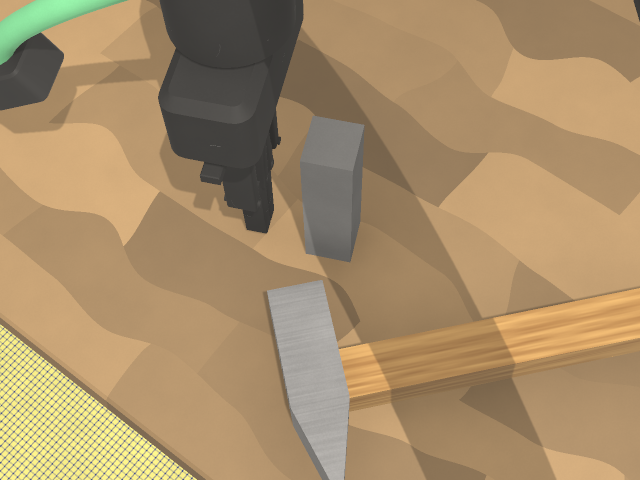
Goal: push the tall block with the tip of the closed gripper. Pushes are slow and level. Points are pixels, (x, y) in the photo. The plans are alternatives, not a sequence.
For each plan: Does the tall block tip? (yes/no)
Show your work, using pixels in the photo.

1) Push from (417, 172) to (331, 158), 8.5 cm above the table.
Center of mass: (332, 194)
The push is 8.5 cm up, and the edge of the base is 1.3 cm past the center of mass.
Tipping takes table friction over about 0.2, and most tables have more.
Answer: yes

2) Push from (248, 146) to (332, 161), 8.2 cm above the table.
Center of mass: (332, 194)
The push is 8.2 cm up, and the edge of the base is 1.3 cm past the center of mass.
Tipping takes table friction over about 0.2, and most tables have more.
Answer: yes
